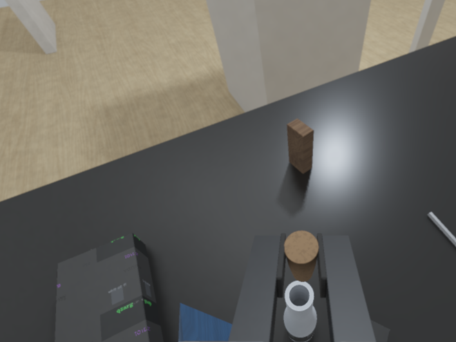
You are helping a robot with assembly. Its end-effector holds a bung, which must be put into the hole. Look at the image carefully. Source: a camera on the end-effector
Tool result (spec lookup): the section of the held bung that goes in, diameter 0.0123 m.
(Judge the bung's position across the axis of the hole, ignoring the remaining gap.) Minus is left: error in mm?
2.1 mm
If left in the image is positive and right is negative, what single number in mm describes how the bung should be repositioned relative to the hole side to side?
+2.1 mm
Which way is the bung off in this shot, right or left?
It's off to the right.
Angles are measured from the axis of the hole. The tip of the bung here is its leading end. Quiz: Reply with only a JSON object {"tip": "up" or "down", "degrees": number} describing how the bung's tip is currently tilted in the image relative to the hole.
{"tip": "up", "degrees": 3}
